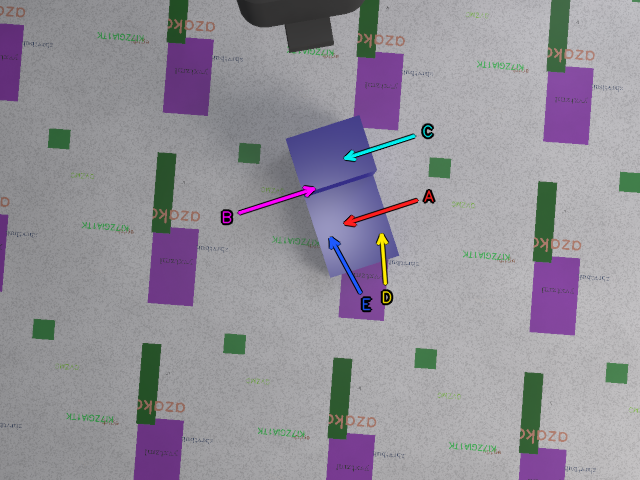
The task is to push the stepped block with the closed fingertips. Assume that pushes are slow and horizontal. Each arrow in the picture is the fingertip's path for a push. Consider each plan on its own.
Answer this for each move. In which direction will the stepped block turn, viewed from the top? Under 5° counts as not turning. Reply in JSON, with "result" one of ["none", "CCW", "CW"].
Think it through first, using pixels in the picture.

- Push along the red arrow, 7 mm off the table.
Center of mass: [337, 182]
Path: [416, 200] to [345, 223]
Looking along the push, its line passes 31 mm left of the center of mass.
Pushing on the left turns it clockwise.
Answer: {"result": "CW"}

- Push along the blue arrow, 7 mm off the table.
Center of mass: [337, 182]
Path: [360, 292] to [331, 238]
Looking along the push, its line passes 25 mm left of the center of mass.
Pushing on the left turns it clockwise.
Answer: {"result": "CW"}
